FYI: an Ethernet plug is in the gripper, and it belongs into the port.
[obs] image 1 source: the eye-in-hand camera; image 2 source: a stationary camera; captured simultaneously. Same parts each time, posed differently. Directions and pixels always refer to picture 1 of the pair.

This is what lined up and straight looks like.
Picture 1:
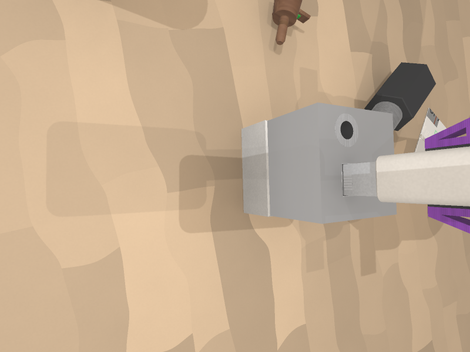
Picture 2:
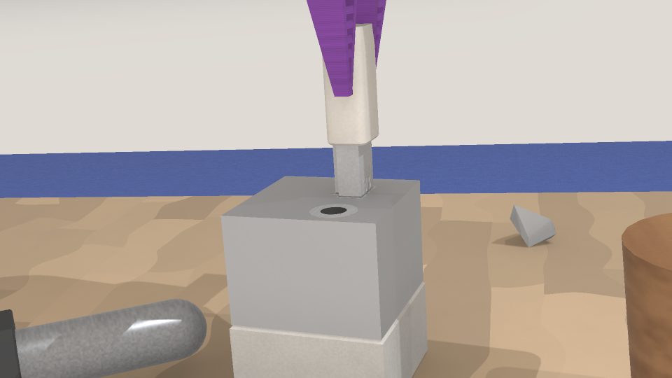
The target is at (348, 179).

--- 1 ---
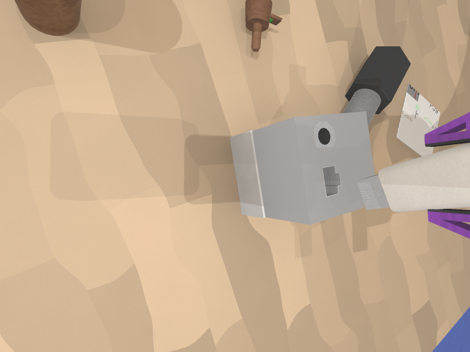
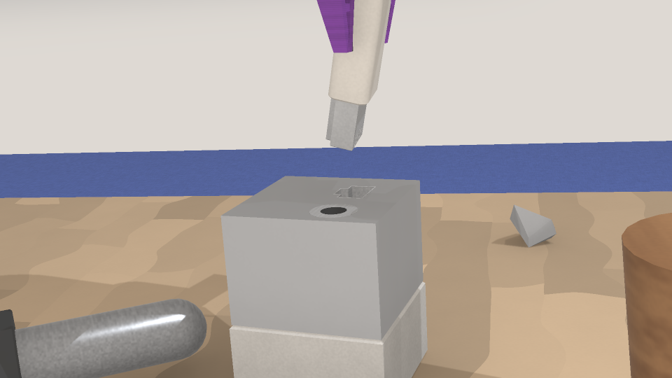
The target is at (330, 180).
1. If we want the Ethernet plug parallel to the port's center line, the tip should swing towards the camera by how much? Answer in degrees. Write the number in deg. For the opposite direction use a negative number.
17
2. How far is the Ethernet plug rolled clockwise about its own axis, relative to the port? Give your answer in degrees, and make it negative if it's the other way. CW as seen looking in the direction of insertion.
-5
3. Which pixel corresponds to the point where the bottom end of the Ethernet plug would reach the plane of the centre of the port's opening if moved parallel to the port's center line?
(339, 192)
